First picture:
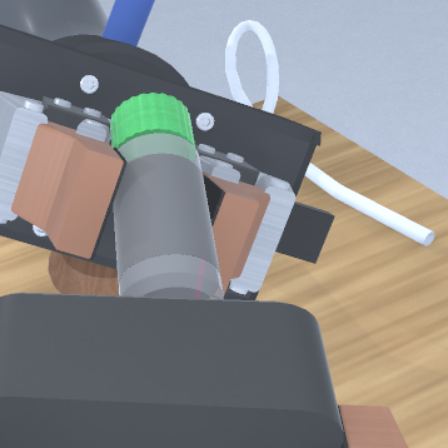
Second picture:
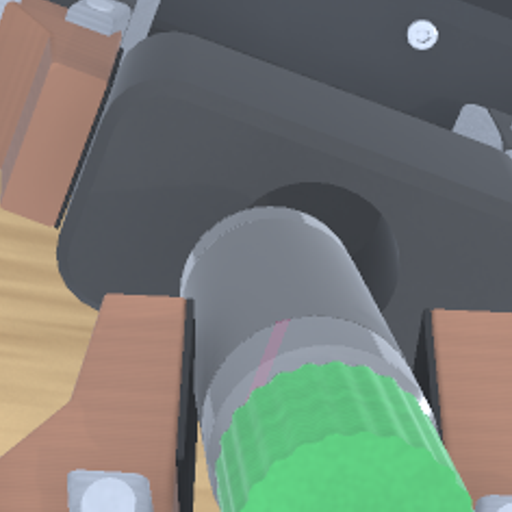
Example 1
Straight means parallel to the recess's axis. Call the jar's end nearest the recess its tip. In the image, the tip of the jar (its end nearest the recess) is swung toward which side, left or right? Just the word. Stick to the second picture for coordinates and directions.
left

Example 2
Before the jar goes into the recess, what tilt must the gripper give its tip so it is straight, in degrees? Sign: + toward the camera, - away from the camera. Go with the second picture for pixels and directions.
+5°

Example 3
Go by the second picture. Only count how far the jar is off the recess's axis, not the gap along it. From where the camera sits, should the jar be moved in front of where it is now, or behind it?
behind

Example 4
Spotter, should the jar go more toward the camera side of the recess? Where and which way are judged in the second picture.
No

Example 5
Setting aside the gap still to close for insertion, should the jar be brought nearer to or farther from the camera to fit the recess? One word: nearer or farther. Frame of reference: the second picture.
farther

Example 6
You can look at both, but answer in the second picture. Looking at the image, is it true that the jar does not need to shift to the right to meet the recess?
No

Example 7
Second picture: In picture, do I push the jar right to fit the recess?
Yes
